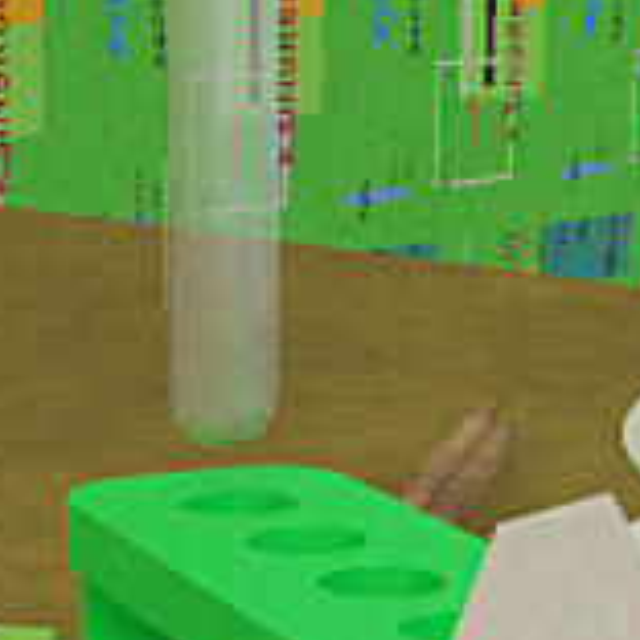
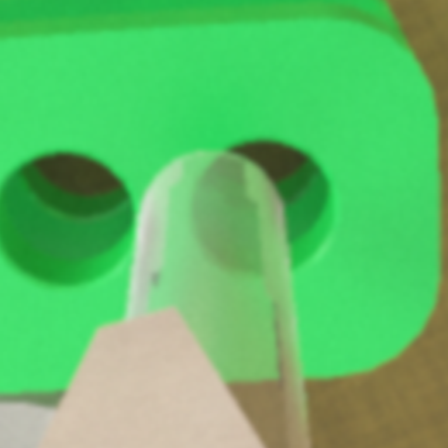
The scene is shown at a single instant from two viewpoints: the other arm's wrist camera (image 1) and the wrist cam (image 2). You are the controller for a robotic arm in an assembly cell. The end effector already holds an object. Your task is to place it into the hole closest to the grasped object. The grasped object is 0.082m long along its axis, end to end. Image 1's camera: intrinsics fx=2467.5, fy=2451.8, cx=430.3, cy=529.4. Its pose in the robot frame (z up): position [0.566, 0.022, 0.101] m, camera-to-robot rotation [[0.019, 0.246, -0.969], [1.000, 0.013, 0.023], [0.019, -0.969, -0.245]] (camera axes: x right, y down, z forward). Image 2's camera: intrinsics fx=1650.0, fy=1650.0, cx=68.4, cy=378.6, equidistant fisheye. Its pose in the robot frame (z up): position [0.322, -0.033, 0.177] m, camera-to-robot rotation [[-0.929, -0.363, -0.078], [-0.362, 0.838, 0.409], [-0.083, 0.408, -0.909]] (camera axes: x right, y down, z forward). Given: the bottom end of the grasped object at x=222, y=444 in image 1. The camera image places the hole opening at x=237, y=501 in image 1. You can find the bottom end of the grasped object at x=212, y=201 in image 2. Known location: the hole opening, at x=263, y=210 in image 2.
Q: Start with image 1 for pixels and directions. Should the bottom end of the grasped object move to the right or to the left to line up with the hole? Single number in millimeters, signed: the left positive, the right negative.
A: -1.6
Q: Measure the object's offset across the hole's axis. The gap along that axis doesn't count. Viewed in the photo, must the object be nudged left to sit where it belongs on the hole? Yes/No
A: No
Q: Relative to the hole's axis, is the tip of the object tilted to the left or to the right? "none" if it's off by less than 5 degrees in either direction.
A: none
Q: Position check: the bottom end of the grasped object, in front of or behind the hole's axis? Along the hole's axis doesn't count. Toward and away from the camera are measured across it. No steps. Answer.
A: in front
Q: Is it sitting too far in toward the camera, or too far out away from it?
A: Too far in toward the camera
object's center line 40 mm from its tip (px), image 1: x=221, y=70
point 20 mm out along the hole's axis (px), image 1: x=236, y=323
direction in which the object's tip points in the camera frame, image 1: [-0.02, 0.97, 0.25]
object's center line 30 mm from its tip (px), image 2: x=210, y=338
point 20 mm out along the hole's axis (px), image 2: x=270, y=290
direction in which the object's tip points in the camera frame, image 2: [0.08, -0.41, 0.91]
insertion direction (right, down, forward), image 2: [0.08, -0.41, 0.91]
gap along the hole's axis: 7.7 mm
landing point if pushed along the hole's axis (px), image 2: x=212, y=174
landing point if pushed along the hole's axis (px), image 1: x=222, y=513
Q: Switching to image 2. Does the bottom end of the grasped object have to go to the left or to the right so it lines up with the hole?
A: right
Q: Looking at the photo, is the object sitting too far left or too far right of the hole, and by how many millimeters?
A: Too far left, 4.5 mm
